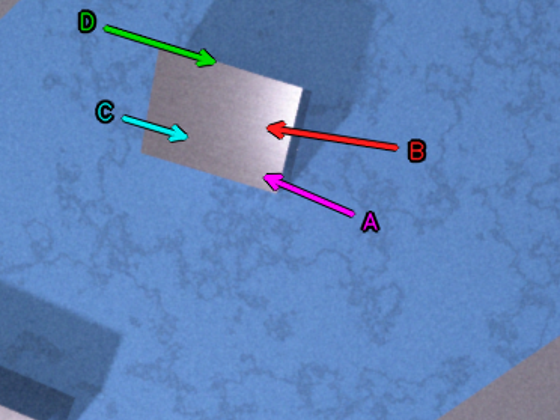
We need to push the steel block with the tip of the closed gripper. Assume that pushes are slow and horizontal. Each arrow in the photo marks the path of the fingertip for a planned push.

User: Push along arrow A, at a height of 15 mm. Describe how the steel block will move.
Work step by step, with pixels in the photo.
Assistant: The push goes from (351, 214) to (267, 177).
In the photo, it goes mostly left.
The center of mass is at (228, 121).
The push's line passes below the center of mass.
Pushing left, below the center of mass, turns it clockwise.
Answer: It slides, and turns clockwise by about 10° (seen from above).
